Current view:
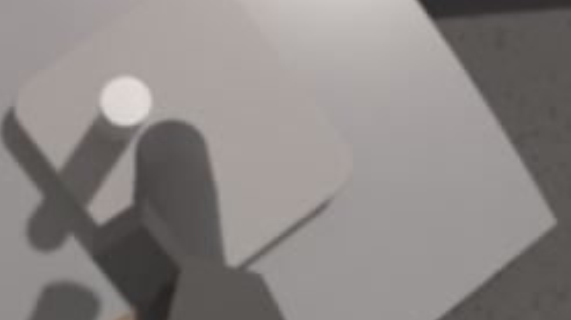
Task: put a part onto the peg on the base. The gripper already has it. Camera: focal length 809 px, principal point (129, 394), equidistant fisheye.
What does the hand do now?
Swing the part's tail end 4° to the right and 27° toward the top of the picture, pivoting on its bottom. Move the part 0.87 cm to the left and 1.14 cm toward the top of the picture. Then guide it straight on.
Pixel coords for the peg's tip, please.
(125, 101)
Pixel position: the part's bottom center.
(171, 153)
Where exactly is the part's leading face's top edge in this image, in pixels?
(172, 118)
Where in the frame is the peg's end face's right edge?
(150, 101)
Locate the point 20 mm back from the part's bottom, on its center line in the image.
(175, 192)
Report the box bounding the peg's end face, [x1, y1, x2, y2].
[100, 77, 150, 125]
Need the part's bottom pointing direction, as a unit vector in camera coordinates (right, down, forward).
[0.01, -0.61, 0.79]
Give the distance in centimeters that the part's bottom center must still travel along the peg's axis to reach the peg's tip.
Can't tell exactly from nearly end-on: probably 0.00 to 1.10 cm. A look from the side would help.
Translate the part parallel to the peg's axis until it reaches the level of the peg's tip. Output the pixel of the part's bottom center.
(168, 156)
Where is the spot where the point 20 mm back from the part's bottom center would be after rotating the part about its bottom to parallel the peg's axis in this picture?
(183, 141)
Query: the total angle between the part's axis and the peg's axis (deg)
27
